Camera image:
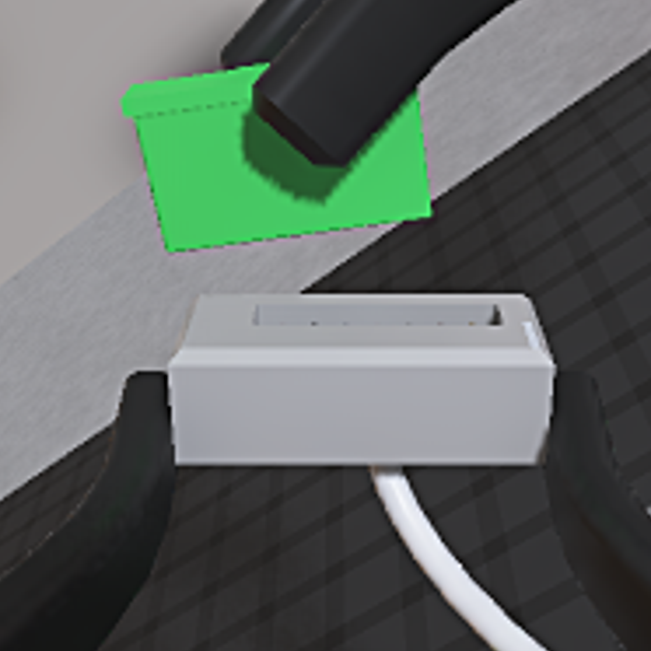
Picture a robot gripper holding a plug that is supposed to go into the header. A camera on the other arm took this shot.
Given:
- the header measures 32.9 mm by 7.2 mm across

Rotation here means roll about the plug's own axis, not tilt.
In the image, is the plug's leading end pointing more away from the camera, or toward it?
Away
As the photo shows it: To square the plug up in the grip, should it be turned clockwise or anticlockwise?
Anticlockwise
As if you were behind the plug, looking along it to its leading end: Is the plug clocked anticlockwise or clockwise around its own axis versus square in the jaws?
Clockwise
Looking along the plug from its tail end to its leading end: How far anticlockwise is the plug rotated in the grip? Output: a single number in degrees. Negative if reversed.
-17
